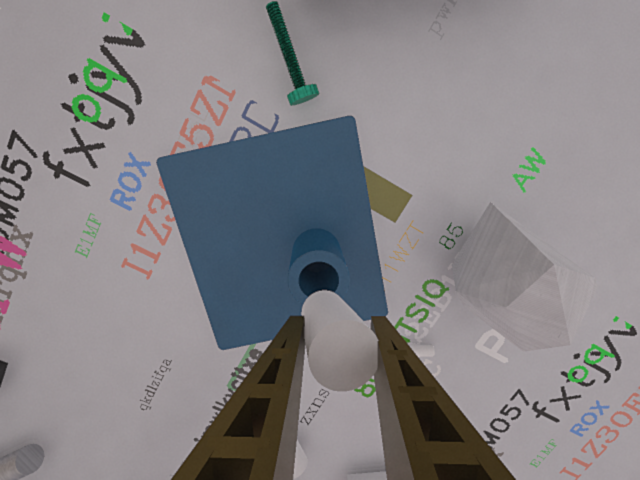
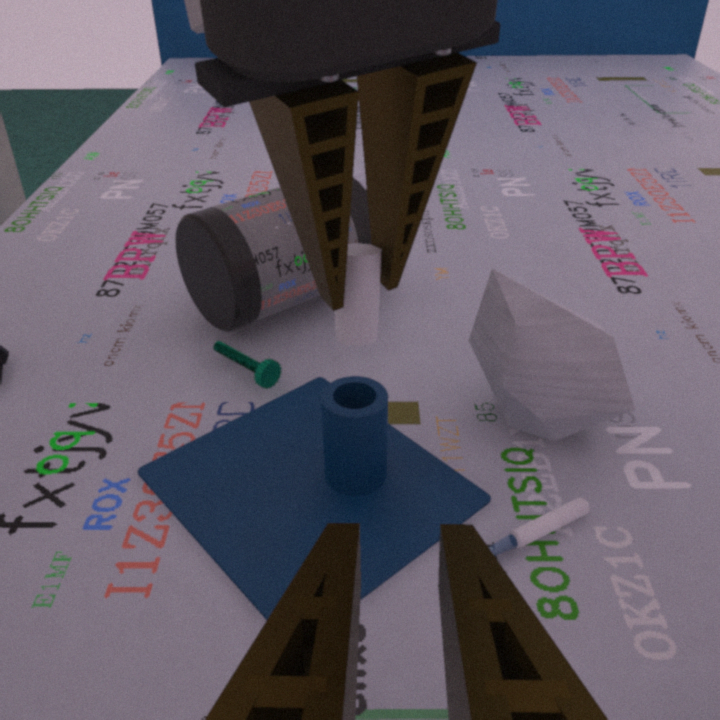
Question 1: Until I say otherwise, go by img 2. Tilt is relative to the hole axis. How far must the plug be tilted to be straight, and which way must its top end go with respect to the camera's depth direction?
12 degrees, top end toward the camera
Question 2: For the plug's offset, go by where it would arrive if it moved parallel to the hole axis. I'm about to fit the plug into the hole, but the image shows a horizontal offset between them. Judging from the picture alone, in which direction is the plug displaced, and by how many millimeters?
Right, 1.0 mm.
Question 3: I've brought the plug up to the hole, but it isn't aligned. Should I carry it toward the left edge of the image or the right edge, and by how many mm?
The left edge, 1.0 mm
